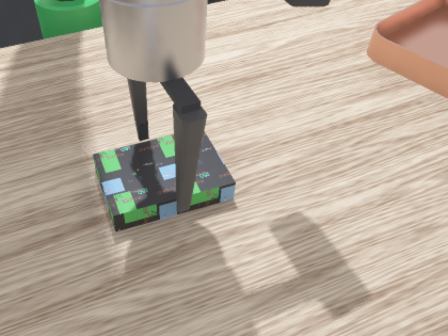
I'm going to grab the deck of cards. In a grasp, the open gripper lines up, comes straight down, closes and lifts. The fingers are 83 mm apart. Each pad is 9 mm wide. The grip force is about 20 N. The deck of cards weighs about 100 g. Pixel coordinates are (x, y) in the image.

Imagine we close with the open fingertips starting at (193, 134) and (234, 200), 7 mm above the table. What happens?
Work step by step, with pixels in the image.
Way in: clear.
The fingers overlap it by 12 mm from their tips.
Width at the pads: 68 mm
Once gripped, the pads press on it head-on.
Weight: about 100 g
Center of mass: (162, 176), 46 mm horizontally from the middle of where it's gripped
The pads can hold that.
Answer: It's held firmly, and lifts cleanly.
